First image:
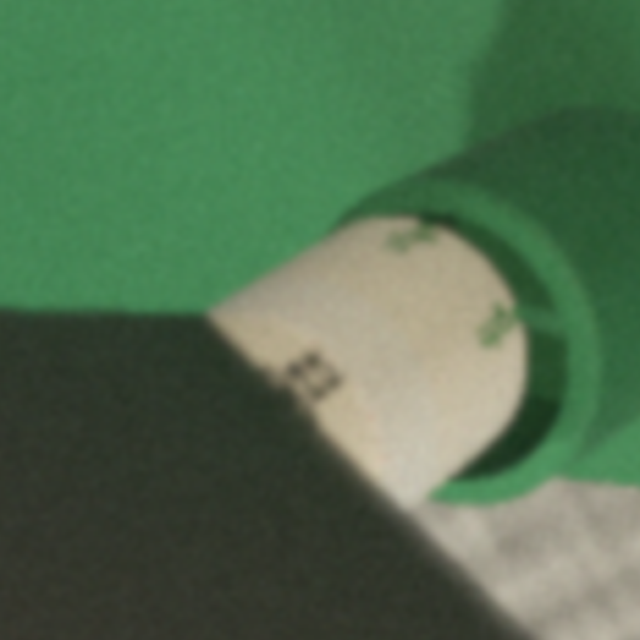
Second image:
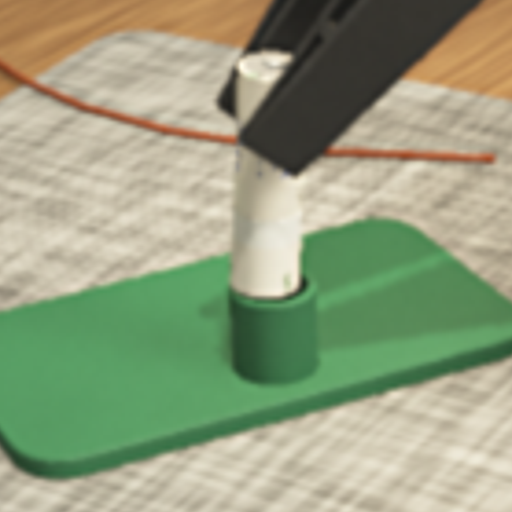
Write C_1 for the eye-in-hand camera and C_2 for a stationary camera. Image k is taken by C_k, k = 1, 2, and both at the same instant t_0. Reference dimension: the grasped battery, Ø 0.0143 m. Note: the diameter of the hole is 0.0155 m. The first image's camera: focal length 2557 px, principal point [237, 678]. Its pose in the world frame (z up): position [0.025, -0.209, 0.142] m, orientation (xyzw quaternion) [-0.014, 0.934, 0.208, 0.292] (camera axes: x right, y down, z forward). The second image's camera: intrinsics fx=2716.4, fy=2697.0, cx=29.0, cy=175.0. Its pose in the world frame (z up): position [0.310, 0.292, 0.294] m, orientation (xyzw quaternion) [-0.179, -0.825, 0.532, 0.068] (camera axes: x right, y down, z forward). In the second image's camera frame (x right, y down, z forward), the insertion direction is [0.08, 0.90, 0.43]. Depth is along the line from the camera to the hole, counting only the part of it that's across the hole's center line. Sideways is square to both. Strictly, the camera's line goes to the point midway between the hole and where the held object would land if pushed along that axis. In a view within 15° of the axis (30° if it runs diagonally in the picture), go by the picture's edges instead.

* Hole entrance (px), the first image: [442, 349]
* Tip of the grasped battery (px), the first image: [407, 342]
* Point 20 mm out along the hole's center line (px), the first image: [242, 463]
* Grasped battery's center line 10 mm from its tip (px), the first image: [325, 400]
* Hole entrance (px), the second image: [272, 285]
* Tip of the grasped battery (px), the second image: [263, 283]
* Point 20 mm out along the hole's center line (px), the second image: [268, 200]
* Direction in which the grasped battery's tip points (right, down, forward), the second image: [-0.01, 0.91, 0.41]
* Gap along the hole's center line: 0.7 mm
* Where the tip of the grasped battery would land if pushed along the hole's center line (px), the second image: [263, 286]
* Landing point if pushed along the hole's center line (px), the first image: [413, 338]

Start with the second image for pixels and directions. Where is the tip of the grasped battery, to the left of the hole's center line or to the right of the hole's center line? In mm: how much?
Left, 1.8 mm

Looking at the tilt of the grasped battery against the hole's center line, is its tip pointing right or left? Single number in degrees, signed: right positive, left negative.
-5

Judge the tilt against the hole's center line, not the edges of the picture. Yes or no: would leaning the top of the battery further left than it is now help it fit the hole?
yes

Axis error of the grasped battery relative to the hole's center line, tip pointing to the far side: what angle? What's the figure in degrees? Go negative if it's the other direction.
-1
